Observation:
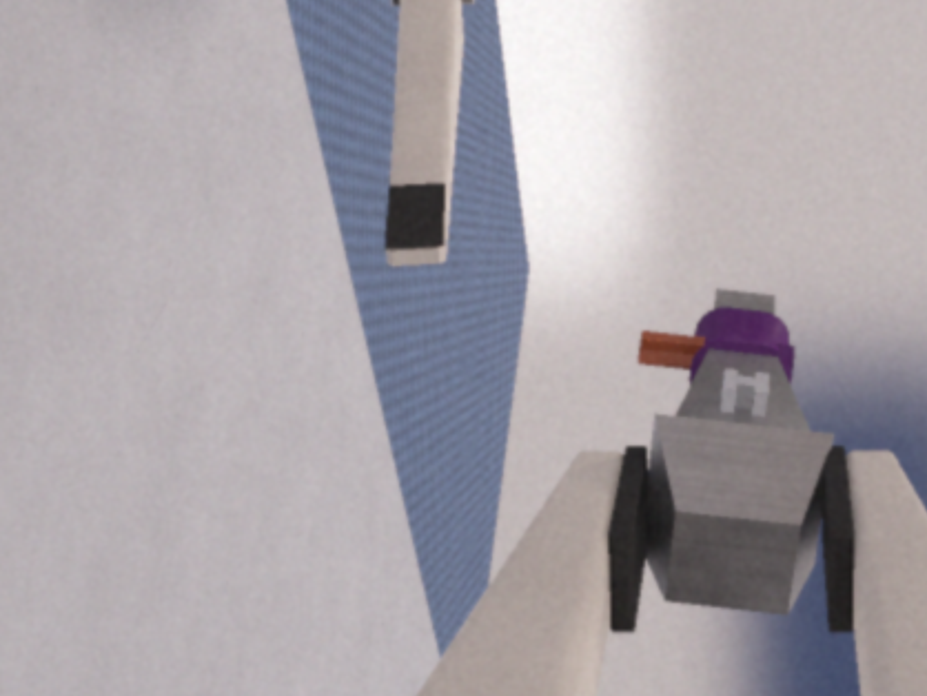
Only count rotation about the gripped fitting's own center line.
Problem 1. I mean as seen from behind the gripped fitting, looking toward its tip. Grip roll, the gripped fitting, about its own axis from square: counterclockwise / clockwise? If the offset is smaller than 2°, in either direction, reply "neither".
Clockwise

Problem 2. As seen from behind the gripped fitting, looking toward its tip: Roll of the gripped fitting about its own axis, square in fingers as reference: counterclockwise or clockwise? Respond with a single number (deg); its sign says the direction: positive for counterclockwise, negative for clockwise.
-7.1
